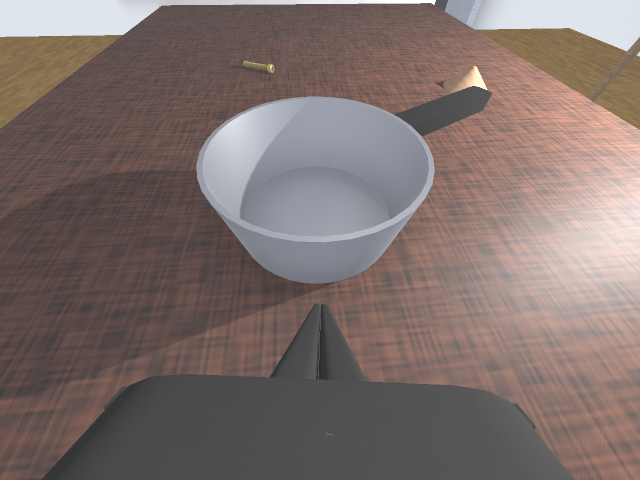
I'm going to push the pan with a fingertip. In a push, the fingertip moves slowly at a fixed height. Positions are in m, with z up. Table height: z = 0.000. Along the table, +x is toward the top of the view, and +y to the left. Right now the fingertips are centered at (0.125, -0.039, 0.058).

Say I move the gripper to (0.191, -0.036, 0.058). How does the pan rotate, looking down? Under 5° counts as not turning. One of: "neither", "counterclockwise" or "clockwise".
neither

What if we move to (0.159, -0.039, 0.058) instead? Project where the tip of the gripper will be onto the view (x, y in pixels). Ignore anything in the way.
(320, 251)

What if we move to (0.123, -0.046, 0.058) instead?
(335, 324)

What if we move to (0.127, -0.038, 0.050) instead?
(317, 319)

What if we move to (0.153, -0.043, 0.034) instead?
(326, 282)

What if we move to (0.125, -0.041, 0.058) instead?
(324, 319)

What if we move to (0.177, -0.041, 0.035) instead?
(321, 248)

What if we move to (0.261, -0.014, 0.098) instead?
(280, 80)

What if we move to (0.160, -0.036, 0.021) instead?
(314, 282)
